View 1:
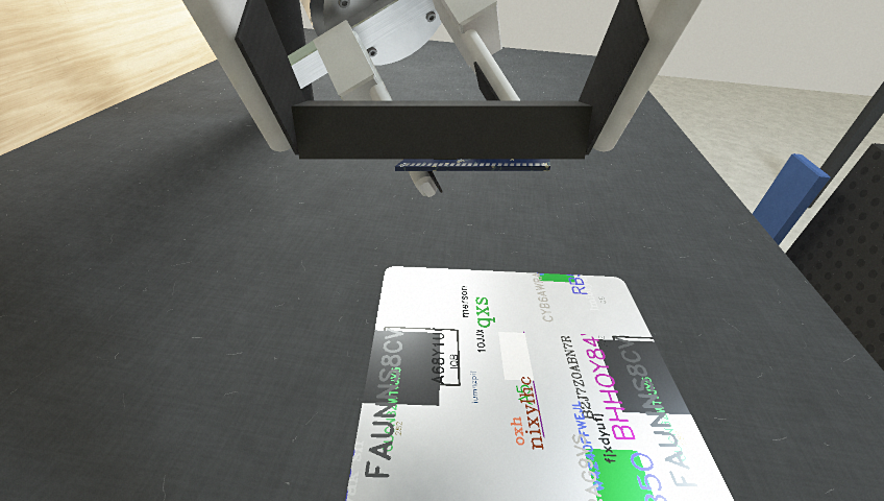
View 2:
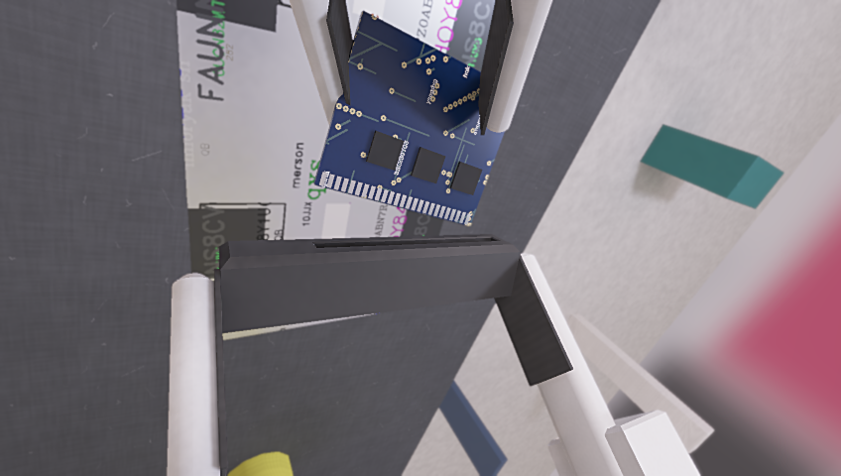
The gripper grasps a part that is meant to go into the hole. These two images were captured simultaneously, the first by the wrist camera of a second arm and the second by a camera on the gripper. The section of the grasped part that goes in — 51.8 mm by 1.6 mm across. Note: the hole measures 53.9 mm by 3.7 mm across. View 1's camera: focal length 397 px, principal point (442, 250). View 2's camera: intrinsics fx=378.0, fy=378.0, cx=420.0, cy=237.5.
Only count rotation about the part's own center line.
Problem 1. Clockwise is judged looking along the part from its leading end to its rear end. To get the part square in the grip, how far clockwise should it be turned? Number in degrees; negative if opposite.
-26
